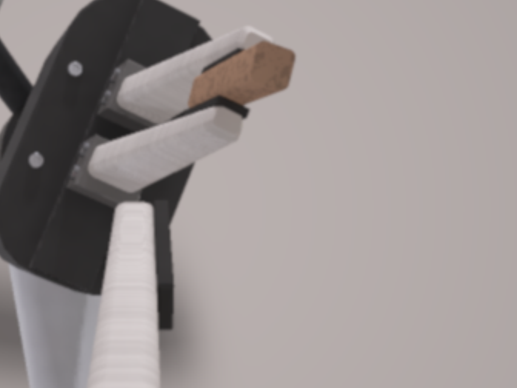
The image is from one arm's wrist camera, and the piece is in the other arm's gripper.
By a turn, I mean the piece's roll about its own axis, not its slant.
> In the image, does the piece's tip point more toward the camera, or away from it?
toward

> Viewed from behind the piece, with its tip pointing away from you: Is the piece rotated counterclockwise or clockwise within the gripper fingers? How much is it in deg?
8° clockwise

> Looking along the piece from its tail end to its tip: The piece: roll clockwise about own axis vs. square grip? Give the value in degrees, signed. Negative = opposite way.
8

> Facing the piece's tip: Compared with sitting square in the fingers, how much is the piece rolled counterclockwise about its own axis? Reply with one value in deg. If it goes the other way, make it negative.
8
